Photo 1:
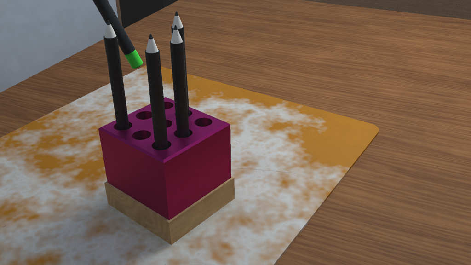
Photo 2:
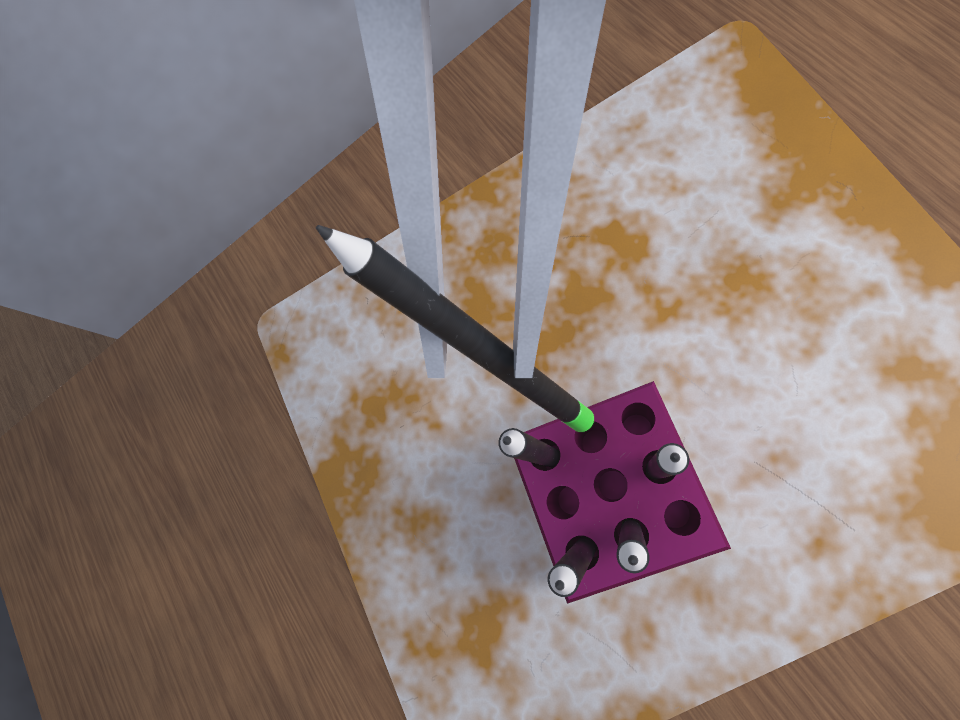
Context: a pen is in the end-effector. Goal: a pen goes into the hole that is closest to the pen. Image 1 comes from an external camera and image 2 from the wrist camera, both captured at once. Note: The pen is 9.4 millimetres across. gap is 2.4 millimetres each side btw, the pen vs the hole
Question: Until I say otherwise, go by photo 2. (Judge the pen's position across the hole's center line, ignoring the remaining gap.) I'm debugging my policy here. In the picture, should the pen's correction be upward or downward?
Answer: Downward
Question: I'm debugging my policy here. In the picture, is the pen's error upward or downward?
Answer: Upward
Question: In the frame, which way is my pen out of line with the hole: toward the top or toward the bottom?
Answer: top
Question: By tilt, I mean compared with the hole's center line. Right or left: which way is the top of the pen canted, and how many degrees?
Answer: Left, 20 degrees
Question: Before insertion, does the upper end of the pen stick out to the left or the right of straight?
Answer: left
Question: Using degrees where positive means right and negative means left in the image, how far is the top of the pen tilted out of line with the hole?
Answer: -20°
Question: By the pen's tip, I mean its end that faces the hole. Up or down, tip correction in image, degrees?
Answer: Up 12°
